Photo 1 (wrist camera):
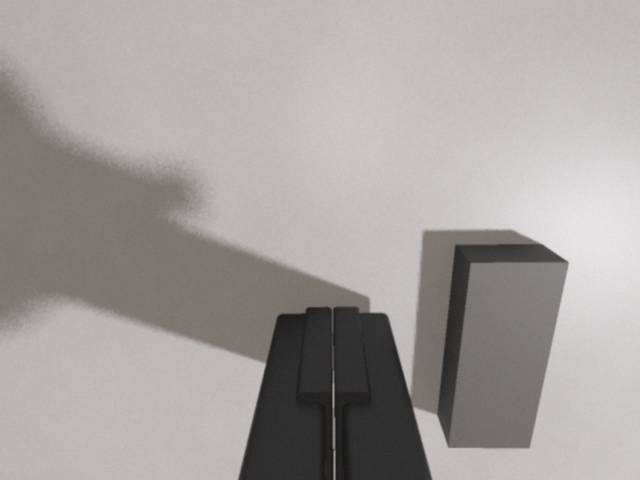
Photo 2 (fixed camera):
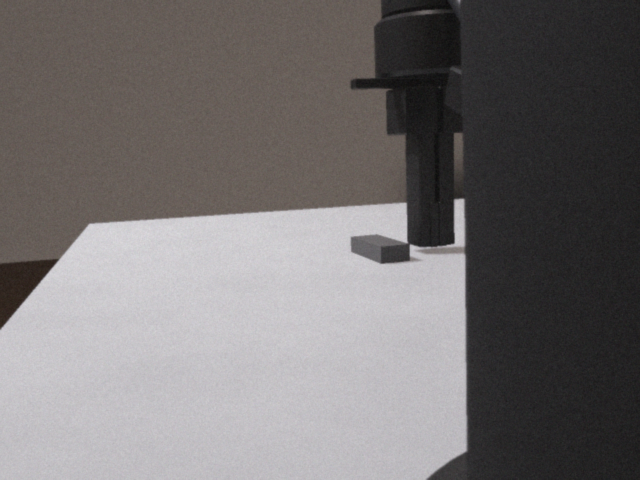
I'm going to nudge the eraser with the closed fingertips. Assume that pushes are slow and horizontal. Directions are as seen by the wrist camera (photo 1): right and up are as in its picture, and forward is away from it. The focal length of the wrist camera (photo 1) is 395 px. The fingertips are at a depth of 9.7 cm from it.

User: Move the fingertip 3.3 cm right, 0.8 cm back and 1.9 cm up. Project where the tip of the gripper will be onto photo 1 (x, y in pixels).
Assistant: (481, 270)

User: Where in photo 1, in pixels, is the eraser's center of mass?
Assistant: (493, 349)

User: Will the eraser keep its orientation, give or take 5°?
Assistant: No
